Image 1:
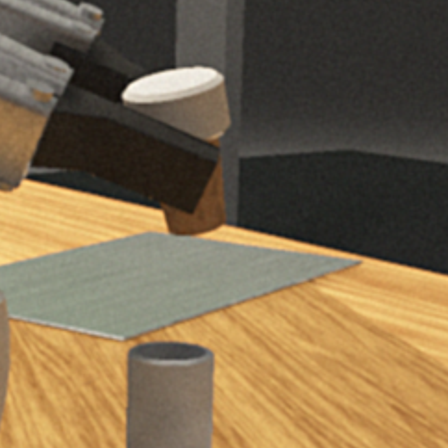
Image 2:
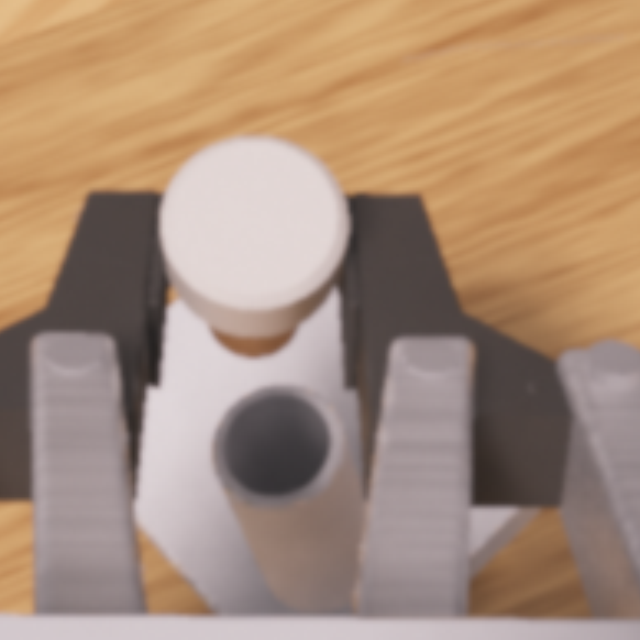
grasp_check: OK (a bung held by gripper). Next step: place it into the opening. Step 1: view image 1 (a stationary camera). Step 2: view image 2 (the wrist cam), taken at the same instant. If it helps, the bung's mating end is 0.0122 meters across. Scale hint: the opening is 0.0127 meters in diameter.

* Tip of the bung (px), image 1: [196, 225]
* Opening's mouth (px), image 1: [170, 351]
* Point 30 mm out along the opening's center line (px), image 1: [174, 185]
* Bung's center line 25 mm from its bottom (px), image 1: [172, 86]
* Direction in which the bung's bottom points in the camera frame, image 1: [0.20, 0.92, 0.34]
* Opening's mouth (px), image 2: [276, 444]
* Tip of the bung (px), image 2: [253, 312]
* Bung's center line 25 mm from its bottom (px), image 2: [254, 220]
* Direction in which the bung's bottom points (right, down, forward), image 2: [-0.01, 0.48, 0.88]
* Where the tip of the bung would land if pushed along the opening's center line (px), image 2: [288, 410]
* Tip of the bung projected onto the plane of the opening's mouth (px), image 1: [193, 354]

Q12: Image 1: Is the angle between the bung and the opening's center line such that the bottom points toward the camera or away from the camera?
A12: Away

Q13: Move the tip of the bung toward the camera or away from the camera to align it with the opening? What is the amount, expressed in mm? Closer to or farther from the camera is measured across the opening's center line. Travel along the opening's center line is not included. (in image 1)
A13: Away, 1.7 mm

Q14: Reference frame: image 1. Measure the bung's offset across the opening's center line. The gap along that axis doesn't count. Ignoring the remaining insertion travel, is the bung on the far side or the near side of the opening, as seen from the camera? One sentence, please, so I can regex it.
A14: It is on the near side.

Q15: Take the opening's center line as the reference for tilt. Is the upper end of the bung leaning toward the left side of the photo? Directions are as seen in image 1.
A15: Yes
